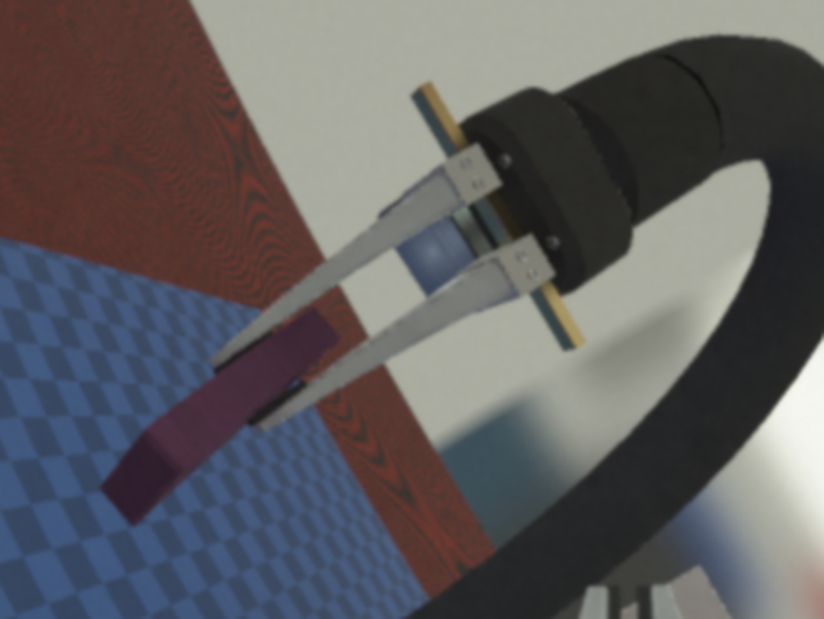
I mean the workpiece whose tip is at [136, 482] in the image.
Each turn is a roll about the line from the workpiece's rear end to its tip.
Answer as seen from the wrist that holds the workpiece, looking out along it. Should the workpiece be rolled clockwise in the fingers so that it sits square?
no
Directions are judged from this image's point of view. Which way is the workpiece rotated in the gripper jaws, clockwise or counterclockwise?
counterclockwise
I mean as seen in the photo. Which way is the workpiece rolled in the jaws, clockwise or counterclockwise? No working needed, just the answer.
counterclockwise
